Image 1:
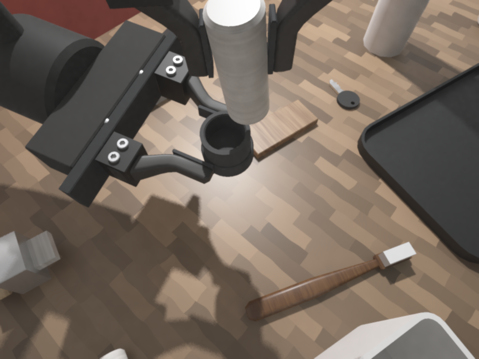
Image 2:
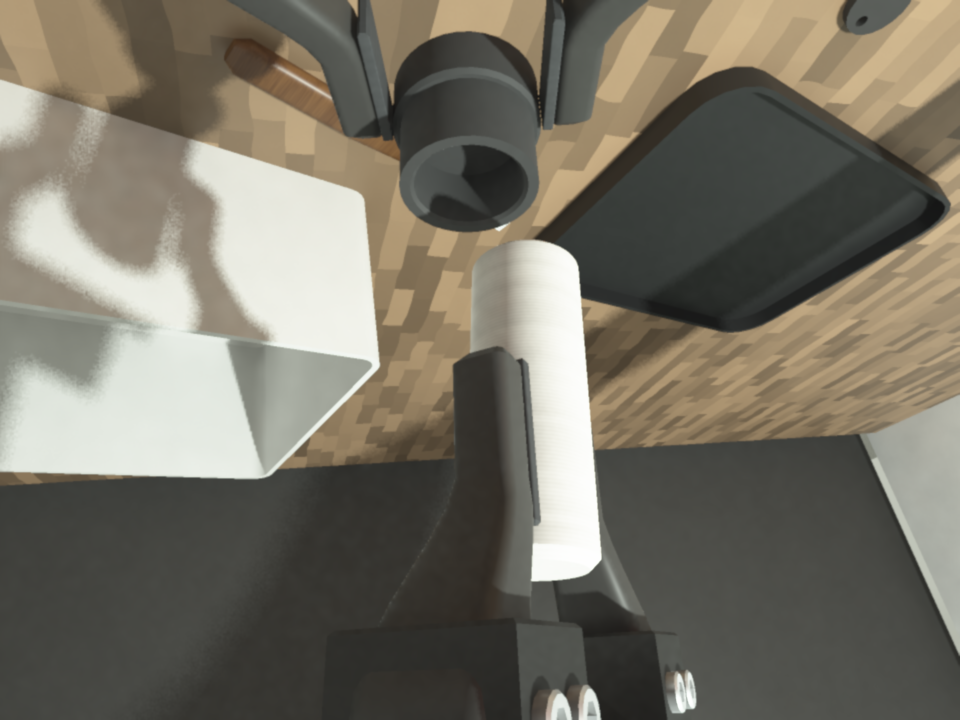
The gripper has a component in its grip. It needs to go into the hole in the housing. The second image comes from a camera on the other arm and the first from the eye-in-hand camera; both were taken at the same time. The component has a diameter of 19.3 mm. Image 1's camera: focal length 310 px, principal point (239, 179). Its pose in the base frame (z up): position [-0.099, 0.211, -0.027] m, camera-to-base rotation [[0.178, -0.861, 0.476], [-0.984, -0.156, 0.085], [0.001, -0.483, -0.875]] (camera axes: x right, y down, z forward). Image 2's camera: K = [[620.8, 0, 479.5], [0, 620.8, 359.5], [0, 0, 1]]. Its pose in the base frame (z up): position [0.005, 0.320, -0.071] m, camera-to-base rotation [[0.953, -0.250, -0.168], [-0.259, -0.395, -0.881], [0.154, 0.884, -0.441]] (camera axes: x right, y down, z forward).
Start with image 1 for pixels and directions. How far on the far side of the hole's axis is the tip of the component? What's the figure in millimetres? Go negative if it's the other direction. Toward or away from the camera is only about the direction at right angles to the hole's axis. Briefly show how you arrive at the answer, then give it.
Image 1: tip at (248, 108), hole at (225, 131)
Image 2: tip at (524, 268), hole at (469, 188)
Let g be the gap along the axis, d the offset away from image 1's camera, and s the offset to the right in image 1
s ≈ 12.1 mm
In image 1 it looks 8.9 mm out along the axis: 0.53 g + 0.85 d - 0.06 s = 8.9
In image 2 it looks 14.4 mm out along the axis: 0.75 g - 0.32 d + 0.58 s = 14.4
Solving: g = 11.6 mm, d = 4.1 mm
=> 4.1
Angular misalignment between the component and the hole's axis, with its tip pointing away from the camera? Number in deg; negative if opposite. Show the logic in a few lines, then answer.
Tip at (248, 108)
50 mm back along its center line: (234, 15)
If it were straight, that would be at (246, 12)
The difference has a component of 1.9 px closer to the camera
At about 2.31 px/mm, that's 1.9 / 2.31 = 0.8 mm
Its tail end leans asin(0.8 / 50) = 1° that way, so its tip points farther from the camera
=> 1
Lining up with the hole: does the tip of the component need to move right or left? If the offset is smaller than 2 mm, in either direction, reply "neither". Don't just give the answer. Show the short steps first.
Tip at (248, 108), hole at (225, 131)
Gap along the axis ≈ 11.7 mm
Pushed straight in, it lands at (248, 122)
Its miss has a component of 24.6 px right
Scale that way ≈ 2.04 px/mm
Offset = 24.6 / 2.04 = 12.1 mm
=> Left
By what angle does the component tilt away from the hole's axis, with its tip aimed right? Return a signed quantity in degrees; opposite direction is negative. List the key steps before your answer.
Tip at (248, 108)
50 mm back along its center line: (234, 15)
If it were straight, that would be at (246, 12)
The difference has a component of 12.0 px left
At about 3.23 px/mm, that's 12.0 / 3.23 = 3.7 mm
Its tail end leans asin(3.7 / 50) = 4° that way, so its tip points right
=> 4
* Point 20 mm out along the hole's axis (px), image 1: (221, 107)
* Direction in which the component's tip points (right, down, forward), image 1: [0.11, 0.36, 0.93]
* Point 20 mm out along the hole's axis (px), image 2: (473, 283)
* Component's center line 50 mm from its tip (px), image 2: (532, 545)
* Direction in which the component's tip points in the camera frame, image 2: [0.01, -0.87, 0.49]
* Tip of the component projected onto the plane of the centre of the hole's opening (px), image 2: (520, 217)
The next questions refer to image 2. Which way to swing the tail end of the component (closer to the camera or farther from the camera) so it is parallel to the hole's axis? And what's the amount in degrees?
Farther, 3°
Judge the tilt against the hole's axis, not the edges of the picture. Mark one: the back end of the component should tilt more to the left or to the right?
right
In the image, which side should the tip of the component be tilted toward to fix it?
Left
